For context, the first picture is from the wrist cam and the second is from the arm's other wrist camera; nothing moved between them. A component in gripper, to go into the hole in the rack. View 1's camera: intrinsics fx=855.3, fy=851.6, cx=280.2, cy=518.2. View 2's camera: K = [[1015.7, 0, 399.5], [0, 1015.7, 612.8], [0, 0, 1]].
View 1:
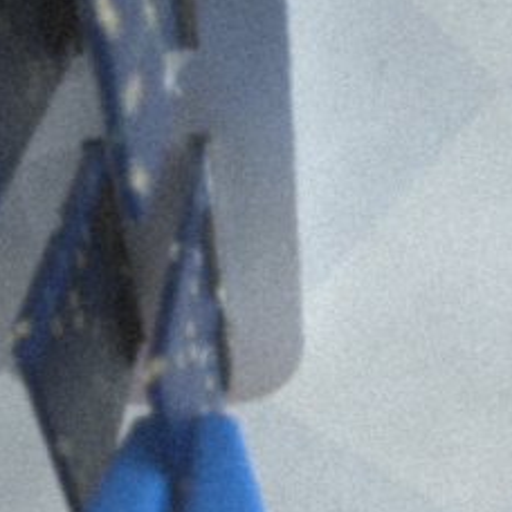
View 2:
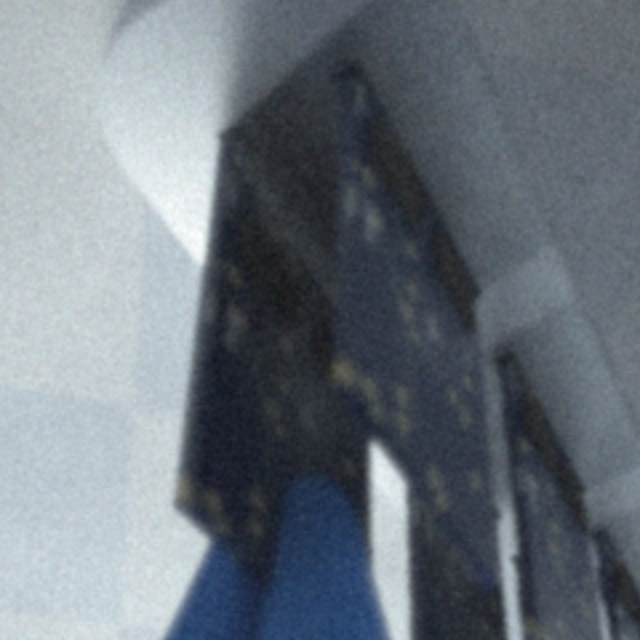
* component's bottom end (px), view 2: (302, 245)
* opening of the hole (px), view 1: (212, 246)
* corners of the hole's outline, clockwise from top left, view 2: (214, 134), (240, 121), (382, 336), (360, 344)
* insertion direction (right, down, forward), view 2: [-0.02, -0.84, 0.54]
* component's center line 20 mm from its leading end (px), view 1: (202, 335)
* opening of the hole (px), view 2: (306, 245)
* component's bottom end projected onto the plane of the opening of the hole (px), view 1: (215, 248)
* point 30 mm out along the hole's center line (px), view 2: (297, 450)
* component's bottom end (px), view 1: (215, 249)
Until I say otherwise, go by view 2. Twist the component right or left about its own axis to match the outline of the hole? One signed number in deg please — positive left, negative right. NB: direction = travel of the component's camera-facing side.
0.0
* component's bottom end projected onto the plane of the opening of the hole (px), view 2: (302, 245)
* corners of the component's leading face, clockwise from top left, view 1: (195, 142), (208, 141), (232, 338), (221, 338)
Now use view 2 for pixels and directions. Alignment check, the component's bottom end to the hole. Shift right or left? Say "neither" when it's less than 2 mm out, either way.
neither
